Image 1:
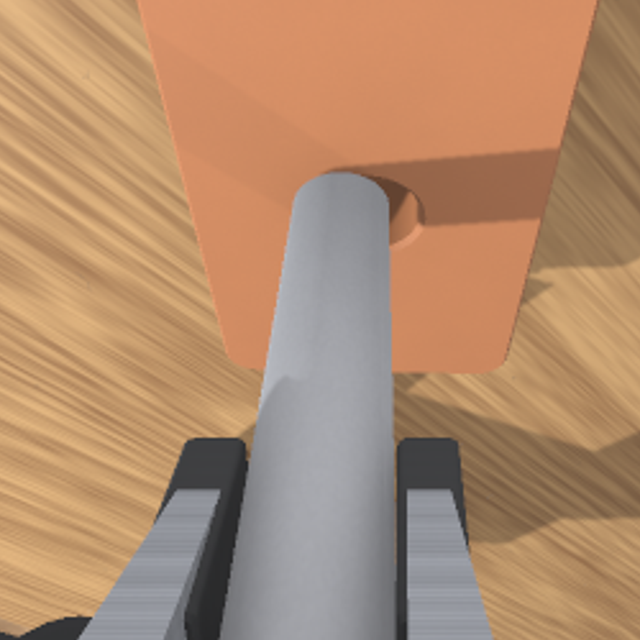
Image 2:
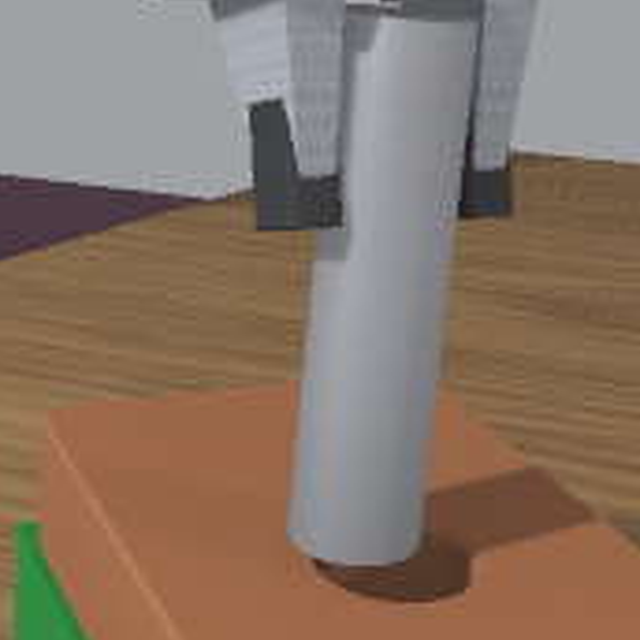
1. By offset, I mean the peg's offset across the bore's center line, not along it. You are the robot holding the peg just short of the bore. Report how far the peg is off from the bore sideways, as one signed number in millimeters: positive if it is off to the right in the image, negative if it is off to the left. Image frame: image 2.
-6.6 mm
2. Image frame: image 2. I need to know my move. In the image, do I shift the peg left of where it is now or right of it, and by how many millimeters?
Right of it, 6.6 mm
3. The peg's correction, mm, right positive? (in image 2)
6.6 mm
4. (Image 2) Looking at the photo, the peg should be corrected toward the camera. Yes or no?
Yes
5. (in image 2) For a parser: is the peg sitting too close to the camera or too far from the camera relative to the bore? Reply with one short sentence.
It is too far from the camera.
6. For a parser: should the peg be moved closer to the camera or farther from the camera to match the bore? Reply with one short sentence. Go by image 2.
It should be moved closer to the camera.
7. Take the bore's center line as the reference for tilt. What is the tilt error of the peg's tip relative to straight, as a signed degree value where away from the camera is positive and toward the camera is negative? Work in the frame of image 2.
-3°
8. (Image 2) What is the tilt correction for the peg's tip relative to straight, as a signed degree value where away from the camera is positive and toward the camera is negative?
+3°
